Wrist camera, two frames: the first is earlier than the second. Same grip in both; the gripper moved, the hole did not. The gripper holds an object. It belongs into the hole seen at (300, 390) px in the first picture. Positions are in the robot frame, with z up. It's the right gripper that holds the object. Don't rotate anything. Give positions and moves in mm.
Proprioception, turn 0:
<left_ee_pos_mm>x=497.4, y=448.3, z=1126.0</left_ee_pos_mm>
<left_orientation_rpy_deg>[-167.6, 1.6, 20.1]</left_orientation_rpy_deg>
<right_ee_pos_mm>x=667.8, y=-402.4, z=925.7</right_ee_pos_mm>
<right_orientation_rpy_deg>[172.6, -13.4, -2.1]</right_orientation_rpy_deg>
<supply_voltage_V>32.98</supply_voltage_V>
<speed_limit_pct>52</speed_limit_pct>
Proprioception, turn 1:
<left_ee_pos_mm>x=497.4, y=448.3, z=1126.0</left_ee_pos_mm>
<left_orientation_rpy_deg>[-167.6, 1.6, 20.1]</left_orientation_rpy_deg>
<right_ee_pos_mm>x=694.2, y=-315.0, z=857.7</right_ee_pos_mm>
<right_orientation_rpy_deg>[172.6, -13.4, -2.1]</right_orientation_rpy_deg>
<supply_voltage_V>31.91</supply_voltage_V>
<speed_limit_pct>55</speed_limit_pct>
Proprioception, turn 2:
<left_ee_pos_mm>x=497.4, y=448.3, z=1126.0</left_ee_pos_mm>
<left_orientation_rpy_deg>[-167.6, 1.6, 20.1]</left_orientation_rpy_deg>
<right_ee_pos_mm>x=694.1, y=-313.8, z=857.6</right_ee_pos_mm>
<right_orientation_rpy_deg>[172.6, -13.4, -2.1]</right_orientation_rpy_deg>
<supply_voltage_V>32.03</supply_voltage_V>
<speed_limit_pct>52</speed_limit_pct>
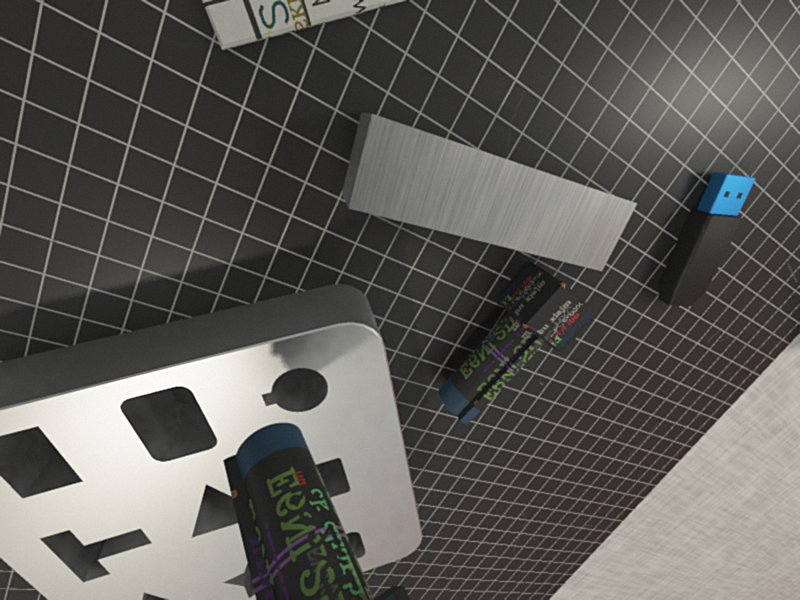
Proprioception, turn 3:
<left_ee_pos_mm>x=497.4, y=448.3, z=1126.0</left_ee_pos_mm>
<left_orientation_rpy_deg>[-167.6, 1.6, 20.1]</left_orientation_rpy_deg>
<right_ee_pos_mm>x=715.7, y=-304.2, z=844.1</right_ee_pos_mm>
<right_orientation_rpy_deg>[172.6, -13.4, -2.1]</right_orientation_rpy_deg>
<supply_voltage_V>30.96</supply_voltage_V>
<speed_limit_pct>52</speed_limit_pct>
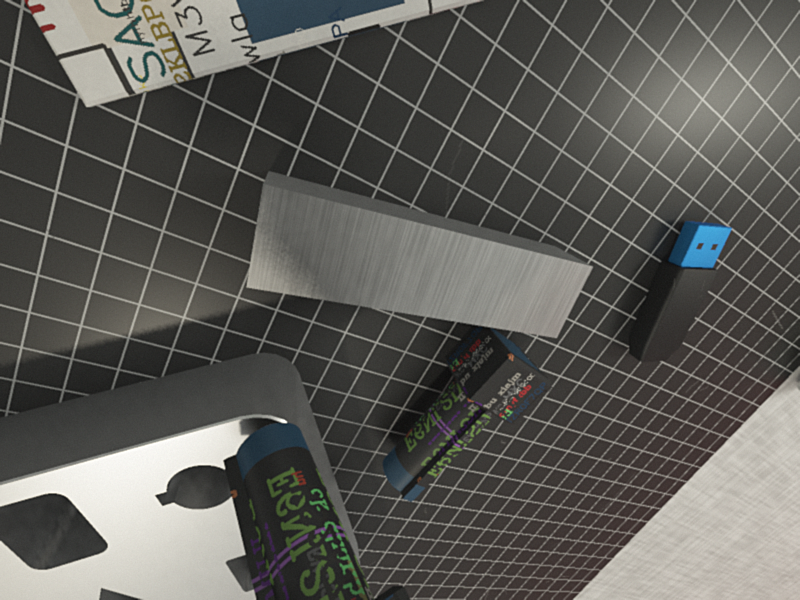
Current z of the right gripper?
844.1 mm
